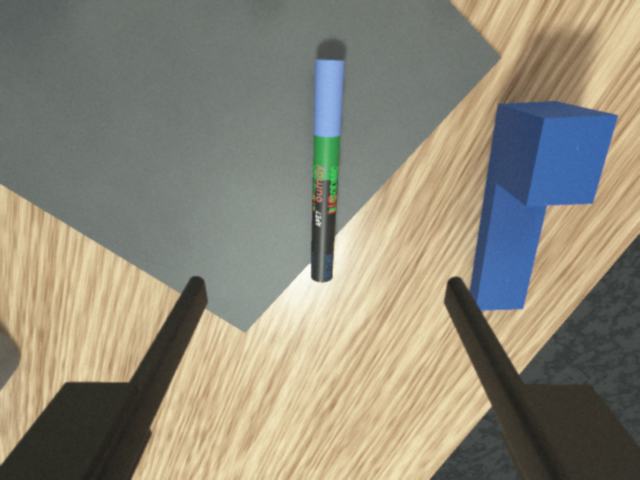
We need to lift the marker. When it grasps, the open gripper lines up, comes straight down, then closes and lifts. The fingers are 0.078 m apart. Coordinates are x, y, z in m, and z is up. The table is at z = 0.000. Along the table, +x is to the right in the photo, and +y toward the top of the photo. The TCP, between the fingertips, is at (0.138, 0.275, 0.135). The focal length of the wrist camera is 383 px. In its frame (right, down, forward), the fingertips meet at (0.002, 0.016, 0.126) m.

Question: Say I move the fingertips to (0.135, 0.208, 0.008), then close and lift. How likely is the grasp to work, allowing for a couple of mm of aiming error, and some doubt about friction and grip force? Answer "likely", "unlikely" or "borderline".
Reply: borderline

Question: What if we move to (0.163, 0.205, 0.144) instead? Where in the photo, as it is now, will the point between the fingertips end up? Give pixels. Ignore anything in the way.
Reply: (389, 450)

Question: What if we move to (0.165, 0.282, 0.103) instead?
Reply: (394, 230)

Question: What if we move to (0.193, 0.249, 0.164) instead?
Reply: (514, 419)

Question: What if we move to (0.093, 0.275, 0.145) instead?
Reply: (179, 307)

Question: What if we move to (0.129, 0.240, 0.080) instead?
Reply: (306, 285)

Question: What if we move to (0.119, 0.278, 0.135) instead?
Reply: (269, 281)

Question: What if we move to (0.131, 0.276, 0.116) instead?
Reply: (306, 258)
